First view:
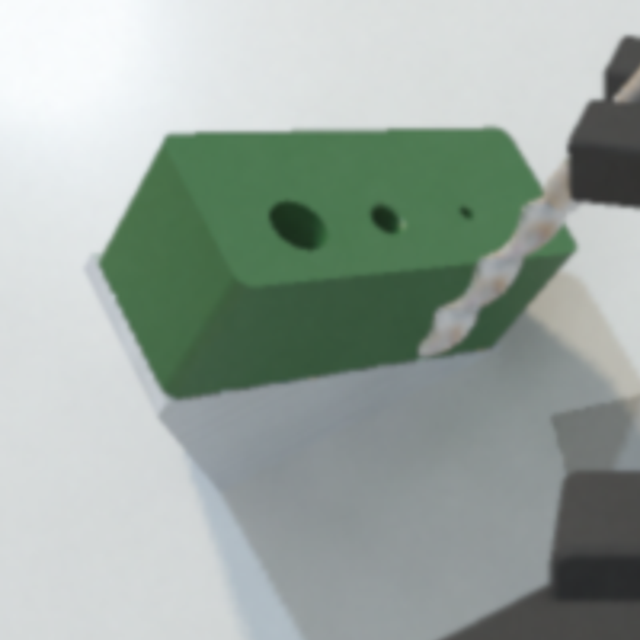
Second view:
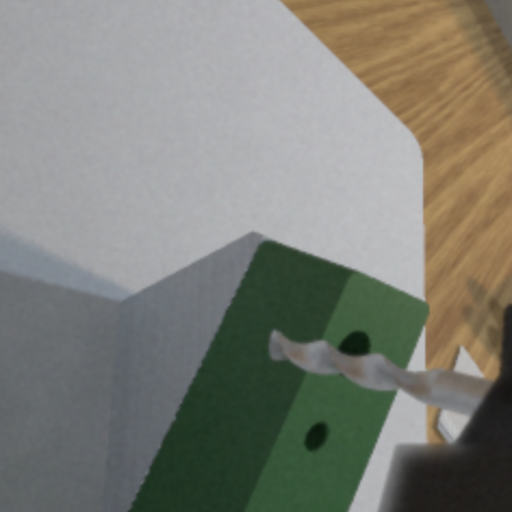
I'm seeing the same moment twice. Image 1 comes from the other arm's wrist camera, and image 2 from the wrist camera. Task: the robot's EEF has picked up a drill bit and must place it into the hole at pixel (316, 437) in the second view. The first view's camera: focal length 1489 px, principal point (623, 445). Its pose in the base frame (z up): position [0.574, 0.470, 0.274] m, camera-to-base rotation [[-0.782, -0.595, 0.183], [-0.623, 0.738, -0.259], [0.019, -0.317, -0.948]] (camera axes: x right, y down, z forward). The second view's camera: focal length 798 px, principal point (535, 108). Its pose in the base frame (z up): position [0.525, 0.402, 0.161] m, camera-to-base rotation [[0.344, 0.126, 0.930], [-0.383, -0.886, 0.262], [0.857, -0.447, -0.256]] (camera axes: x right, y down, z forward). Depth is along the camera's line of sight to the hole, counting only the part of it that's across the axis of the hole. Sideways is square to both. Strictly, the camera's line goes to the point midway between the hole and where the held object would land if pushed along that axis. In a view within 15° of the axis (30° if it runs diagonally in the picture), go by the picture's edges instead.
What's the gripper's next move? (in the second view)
Tilt the drill bit's rear end 6 degrees toward the bottom of the picture and 6 degrees away from the viewer, pivoting on its leading end. Shift the drill bit 11.0 mm toward the bottom of the picture and 33.5 mm away from the viewer. Then guide it straight in.
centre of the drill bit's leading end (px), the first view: (430, 346)
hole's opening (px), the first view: (387, 219)
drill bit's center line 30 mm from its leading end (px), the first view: (523, 238)
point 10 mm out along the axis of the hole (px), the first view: (415, 180)
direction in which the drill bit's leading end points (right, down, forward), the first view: [-0.51, 0.43, 0.74]
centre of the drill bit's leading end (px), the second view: (275, 345)
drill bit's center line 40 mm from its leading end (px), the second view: (440, 387)
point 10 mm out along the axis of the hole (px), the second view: (349, 455)
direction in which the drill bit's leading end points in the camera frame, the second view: [-0.80, 0.02, 0.59]
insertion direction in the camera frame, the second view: [-0.81, -0.13, 0.57]
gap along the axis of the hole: 10.5 mm
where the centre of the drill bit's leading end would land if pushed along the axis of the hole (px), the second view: (239, 328)
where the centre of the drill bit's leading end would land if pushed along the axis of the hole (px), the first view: (398, 385)
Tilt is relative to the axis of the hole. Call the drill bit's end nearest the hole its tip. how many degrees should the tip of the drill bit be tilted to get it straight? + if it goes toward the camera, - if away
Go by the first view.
+9°
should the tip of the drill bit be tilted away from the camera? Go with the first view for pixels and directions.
no
